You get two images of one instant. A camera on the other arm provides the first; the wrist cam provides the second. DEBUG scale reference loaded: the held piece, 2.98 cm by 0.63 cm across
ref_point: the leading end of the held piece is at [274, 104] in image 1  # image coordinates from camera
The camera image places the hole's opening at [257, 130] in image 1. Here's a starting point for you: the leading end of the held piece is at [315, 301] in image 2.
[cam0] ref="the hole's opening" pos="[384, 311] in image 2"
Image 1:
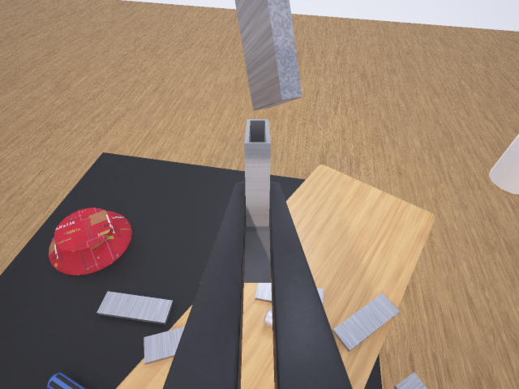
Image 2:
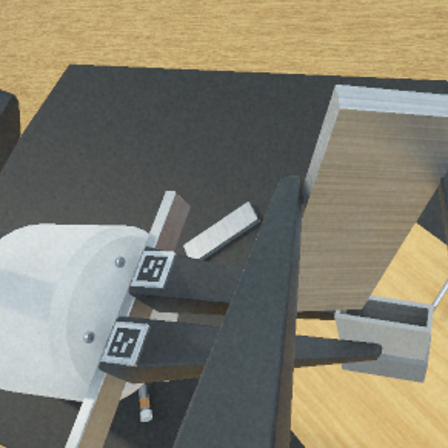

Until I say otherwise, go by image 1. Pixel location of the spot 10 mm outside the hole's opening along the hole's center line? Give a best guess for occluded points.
[257, 105]
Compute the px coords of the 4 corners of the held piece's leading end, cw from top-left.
[253, 110], [282, 100], [302, 97], [268, 108]
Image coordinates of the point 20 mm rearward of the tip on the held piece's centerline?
[264, 40]
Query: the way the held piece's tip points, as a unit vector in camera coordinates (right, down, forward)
[0.17, 0.96, 0.22]
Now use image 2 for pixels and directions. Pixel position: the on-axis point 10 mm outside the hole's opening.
[384, 300]
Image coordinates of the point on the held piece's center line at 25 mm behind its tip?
[333, 263]
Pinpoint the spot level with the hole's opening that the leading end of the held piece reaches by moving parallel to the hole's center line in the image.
[320, 317]
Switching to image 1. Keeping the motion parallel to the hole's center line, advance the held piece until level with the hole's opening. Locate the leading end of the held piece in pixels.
[273, 147]
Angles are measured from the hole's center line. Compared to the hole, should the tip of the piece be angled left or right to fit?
Left.
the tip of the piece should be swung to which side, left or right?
left
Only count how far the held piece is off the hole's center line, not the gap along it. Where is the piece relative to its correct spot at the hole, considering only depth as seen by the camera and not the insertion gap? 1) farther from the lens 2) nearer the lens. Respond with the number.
2
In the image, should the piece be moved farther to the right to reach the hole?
No
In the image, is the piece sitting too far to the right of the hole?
Yes
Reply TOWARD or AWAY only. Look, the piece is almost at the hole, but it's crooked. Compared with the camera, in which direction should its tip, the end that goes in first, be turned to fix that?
AWAY
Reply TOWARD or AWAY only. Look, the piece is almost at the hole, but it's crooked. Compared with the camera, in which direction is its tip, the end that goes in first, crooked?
TOWARD
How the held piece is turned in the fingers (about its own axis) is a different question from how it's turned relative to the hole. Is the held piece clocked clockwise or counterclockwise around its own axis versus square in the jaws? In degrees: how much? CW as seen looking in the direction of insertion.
8° counterclockwise
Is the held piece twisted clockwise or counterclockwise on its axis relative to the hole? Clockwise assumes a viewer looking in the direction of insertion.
counterclockwise
